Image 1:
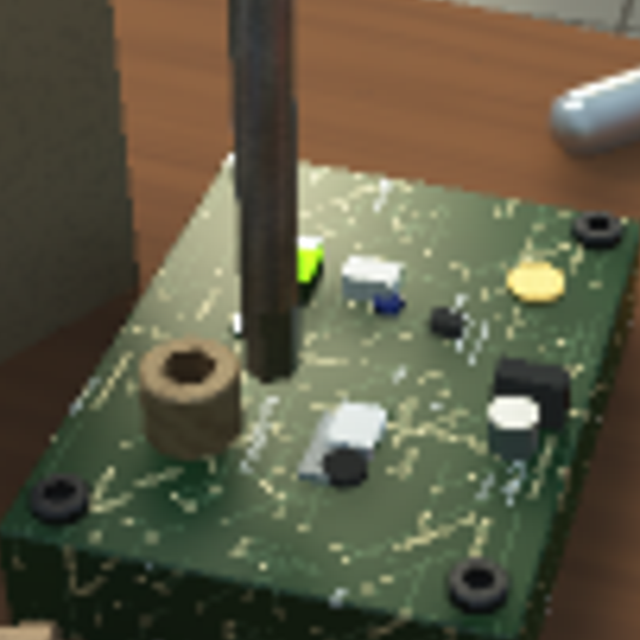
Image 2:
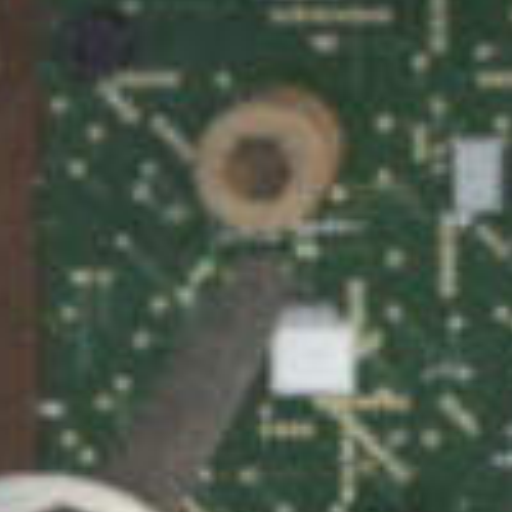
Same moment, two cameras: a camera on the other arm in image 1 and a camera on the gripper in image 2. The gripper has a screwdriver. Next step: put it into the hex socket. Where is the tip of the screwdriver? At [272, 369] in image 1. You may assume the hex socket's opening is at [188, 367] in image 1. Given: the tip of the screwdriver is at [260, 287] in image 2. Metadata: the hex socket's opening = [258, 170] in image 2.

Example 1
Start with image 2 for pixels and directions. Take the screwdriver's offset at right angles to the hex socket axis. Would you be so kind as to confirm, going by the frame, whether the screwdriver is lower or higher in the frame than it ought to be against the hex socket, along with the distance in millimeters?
Lower, 10.0 mm
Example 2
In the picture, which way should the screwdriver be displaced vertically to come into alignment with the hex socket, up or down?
Up
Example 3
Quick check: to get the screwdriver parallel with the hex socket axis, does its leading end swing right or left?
right
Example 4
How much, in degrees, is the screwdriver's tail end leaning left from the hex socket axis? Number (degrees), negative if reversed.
-2.0
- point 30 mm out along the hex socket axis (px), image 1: [170, 143]
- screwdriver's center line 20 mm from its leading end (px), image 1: [267, 219]
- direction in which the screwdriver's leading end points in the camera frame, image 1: [-0.03, 0.79, 0.61]
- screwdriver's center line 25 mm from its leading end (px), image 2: [208, 373]
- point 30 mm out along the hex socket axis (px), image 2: [181, 259]
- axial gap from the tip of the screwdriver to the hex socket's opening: 1.7 mm
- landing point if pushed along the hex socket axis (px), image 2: [263, 282]
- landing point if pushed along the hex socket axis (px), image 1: [273, 380]
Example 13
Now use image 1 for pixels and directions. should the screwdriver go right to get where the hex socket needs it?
no
